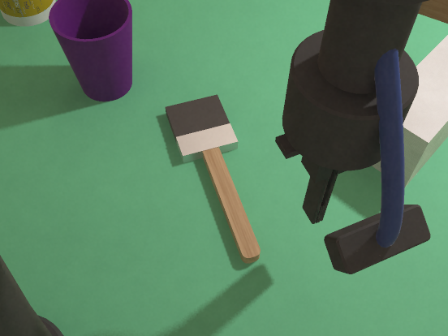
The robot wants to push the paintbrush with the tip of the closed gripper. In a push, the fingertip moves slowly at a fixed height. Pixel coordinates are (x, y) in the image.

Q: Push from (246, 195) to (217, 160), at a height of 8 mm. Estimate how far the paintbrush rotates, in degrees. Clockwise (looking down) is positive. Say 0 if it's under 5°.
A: 9
